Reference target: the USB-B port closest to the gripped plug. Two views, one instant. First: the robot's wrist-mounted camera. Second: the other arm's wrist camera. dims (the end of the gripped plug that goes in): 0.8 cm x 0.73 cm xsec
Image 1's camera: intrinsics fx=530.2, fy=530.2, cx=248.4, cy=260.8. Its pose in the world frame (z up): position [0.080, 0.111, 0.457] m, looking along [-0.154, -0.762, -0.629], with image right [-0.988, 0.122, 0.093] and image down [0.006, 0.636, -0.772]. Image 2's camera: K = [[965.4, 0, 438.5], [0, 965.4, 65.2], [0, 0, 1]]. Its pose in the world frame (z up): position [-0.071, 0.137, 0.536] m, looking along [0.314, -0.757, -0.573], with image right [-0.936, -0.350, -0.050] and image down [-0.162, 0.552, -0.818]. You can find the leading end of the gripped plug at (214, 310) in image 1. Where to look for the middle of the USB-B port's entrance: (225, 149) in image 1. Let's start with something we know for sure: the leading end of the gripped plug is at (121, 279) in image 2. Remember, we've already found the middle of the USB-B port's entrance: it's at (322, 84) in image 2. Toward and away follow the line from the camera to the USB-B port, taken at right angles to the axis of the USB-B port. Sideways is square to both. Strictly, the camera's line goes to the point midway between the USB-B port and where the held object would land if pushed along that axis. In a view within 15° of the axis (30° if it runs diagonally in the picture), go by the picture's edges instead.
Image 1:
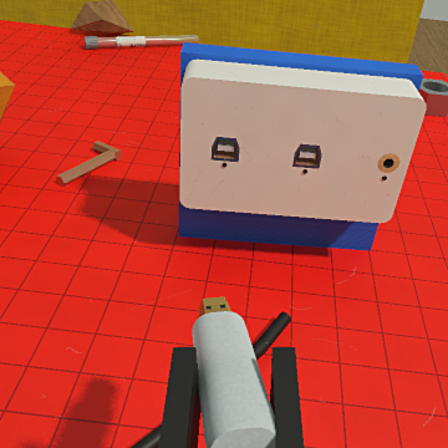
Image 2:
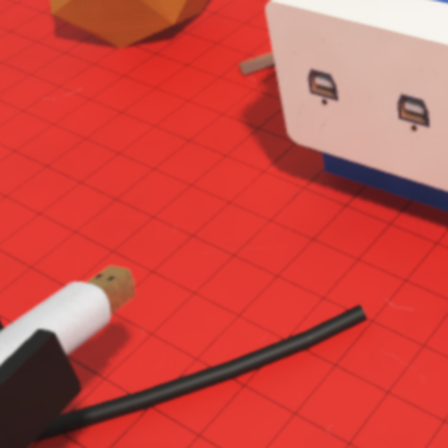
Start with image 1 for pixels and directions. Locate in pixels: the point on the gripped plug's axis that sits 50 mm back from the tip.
(241, 438)
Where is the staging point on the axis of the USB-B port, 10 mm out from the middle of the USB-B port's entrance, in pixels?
(224, 161)
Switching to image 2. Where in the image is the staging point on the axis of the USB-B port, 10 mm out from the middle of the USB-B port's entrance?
(304, 102)
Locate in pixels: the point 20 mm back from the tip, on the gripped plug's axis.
(65, 320)
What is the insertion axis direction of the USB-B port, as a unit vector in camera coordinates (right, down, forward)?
[0.46, -0.53, 0.71]
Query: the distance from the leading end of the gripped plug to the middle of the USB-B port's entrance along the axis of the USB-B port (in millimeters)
90.3 mm
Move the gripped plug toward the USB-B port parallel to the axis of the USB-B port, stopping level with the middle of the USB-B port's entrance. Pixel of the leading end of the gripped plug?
(322, 82)
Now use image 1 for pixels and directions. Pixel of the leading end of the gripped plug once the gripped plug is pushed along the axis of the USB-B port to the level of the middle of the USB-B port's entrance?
(225, 147)
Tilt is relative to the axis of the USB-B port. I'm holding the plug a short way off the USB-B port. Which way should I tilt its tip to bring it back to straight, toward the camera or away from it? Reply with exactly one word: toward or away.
toward
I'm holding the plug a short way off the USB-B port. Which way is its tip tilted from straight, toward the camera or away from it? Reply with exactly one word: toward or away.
away
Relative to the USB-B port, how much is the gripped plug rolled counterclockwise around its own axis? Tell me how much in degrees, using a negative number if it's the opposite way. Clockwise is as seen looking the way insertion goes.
+5
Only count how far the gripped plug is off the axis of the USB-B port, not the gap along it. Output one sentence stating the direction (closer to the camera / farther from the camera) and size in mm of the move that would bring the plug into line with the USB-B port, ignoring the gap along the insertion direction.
Move it 0.9 mm farther from the camera.
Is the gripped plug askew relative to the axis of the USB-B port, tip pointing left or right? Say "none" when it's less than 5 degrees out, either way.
left
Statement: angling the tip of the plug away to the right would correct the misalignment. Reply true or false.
true
